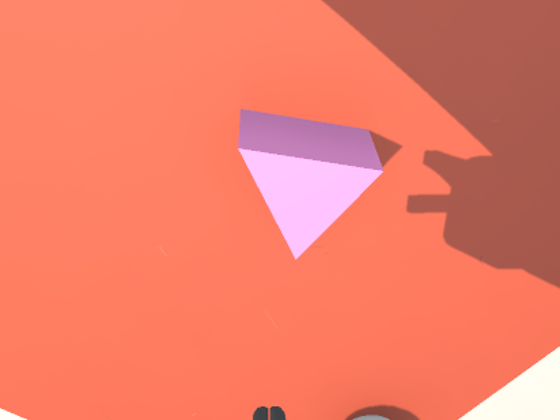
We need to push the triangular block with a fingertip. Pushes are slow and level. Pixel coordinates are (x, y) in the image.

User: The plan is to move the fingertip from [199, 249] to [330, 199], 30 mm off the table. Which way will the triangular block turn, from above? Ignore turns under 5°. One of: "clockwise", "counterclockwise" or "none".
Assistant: counterclockwise

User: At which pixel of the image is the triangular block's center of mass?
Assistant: [303, 172]

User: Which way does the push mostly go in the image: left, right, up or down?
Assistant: right
